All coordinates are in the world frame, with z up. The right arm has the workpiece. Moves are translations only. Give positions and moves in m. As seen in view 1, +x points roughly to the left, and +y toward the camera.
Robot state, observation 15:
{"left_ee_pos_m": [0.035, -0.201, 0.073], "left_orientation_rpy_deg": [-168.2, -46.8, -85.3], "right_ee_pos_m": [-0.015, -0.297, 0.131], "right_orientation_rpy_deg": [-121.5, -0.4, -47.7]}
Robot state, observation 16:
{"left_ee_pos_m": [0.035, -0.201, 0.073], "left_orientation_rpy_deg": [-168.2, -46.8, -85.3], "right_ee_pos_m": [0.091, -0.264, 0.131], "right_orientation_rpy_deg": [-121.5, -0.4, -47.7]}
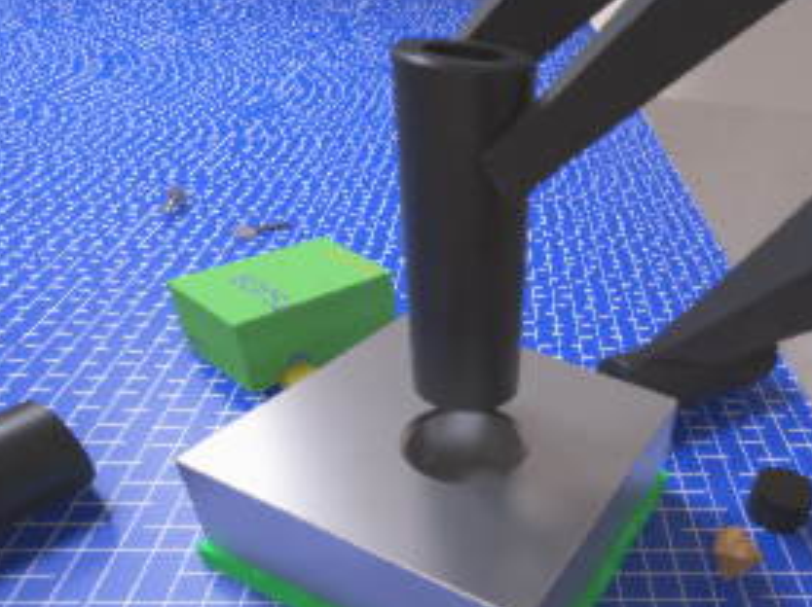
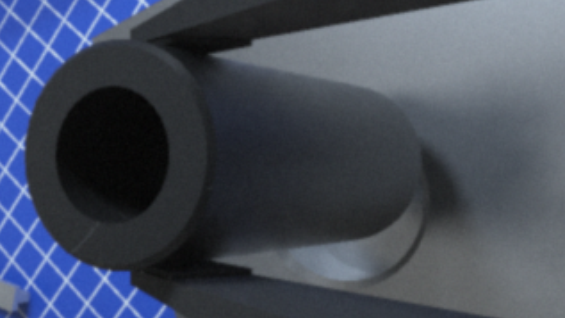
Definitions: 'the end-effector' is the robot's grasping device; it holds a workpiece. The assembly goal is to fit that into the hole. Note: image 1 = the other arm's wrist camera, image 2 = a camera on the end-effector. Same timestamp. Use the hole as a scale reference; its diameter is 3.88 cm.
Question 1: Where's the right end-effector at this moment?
[0.091, -0.264, 0.131]
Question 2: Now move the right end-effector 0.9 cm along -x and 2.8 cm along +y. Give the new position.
[0.082, -0.236, 0.131]
